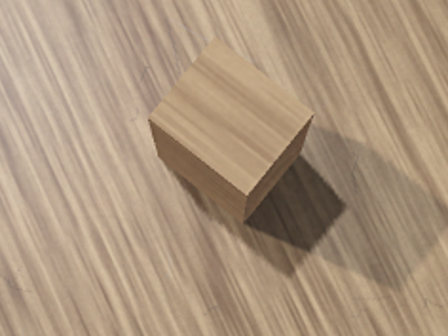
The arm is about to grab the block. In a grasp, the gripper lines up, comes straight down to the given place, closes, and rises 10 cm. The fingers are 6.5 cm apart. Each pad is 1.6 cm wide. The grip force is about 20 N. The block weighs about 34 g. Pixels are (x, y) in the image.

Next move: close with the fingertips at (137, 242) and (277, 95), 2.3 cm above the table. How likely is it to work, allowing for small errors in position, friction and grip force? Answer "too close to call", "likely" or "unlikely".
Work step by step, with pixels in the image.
Way in: clear.
The fingers overlap it by 2.5 cm from their tips.
Width at the pads: 3.1 cm
Once gripped, the pads press on it head-on.
Weight: about 34 g
Center of mass: (230, 136), 0.2 cm horizontally from the middle of where it's gripped
The pads can hold that.
Answer: likely
